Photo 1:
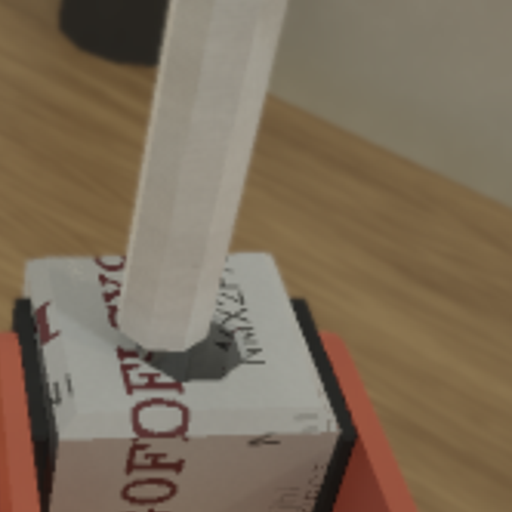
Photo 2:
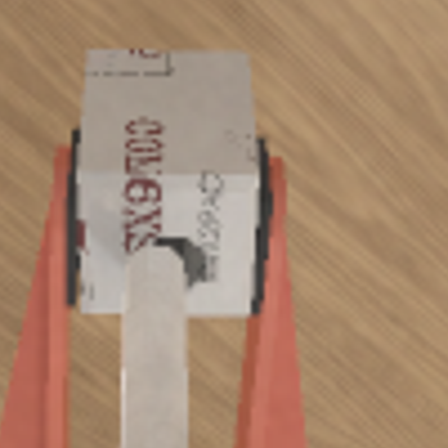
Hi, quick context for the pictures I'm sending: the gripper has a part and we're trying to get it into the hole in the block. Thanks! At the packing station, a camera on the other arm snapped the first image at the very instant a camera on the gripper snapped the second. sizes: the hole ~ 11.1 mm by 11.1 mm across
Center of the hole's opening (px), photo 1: [189, 343]
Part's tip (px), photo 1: [161, 322]
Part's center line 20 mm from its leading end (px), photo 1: [192, 174]
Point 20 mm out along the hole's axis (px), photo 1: [221, 197]
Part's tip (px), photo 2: [154, 267]
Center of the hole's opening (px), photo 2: [173, 265]
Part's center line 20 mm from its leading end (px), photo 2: [154, 343]
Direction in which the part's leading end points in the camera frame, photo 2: [-0.07, -0.63, 0.78]
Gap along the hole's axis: 2.1 mm
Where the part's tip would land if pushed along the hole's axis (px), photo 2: [154, 260]
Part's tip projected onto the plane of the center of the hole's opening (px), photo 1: [158, 336]
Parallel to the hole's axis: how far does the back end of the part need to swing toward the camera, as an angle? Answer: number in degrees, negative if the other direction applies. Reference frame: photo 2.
0.0
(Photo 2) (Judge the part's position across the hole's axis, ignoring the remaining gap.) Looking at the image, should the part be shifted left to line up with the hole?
No
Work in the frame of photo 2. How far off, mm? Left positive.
3.2 mm
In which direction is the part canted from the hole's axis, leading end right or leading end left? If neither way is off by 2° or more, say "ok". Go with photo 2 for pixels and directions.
ok
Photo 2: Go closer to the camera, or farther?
Farther.
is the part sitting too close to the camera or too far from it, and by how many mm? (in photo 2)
too close to the camera, 1.2 mm
